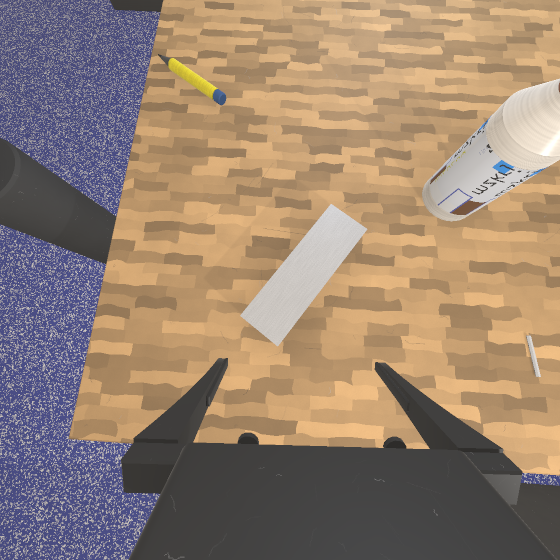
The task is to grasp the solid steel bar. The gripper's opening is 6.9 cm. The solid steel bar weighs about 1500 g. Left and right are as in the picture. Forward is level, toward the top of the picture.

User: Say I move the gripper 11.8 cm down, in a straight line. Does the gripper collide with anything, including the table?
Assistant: No.
